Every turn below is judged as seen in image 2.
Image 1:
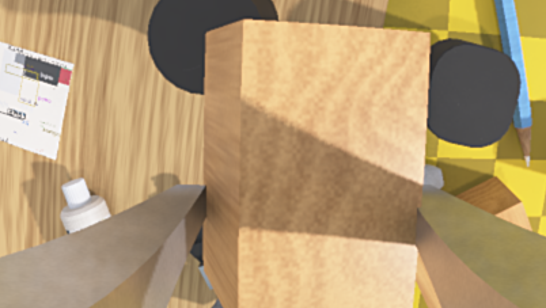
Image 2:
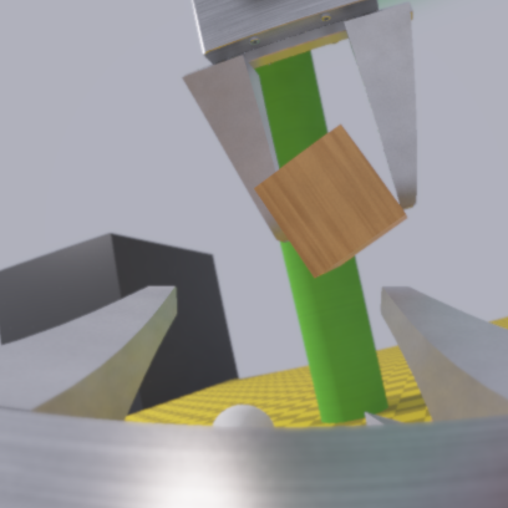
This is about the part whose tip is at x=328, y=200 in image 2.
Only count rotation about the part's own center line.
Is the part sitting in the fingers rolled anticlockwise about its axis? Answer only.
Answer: Yes

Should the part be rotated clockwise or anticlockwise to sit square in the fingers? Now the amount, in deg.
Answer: Clockwise, 20 deg
